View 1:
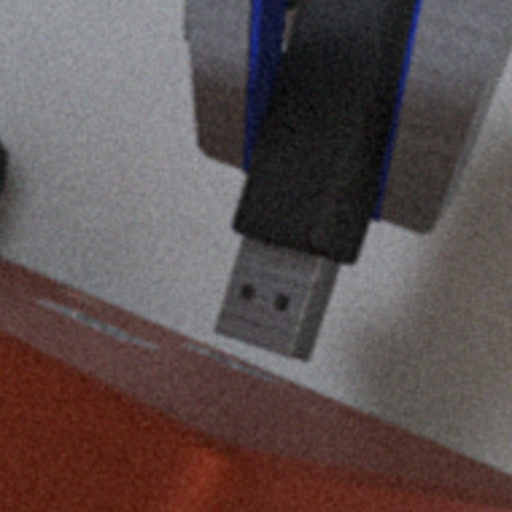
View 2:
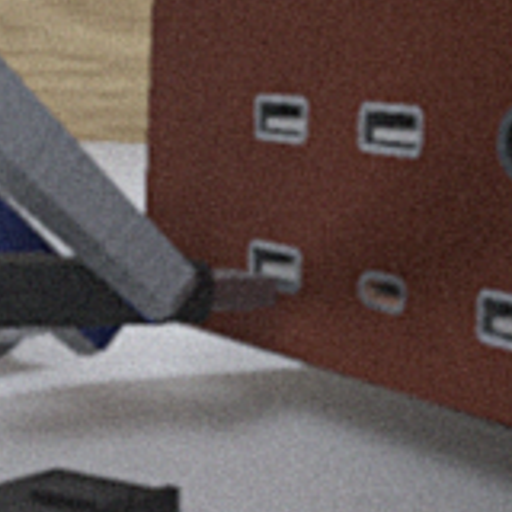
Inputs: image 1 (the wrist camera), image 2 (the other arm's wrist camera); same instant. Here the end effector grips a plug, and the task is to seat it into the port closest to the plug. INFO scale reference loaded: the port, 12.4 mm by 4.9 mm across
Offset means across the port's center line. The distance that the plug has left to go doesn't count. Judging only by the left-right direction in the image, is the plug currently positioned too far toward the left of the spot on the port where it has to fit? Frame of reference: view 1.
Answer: No
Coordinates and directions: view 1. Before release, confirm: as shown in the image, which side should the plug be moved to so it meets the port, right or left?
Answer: Left
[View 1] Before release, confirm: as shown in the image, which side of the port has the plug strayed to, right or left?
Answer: Right
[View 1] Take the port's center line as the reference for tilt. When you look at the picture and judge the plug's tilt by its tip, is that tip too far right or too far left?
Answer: The tip is too far right.
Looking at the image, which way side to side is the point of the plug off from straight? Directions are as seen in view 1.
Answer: Right
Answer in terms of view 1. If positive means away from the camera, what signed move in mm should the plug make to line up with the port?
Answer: -2.1 mm
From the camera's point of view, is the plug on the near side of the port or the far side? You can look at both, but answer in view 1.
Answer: The far side.
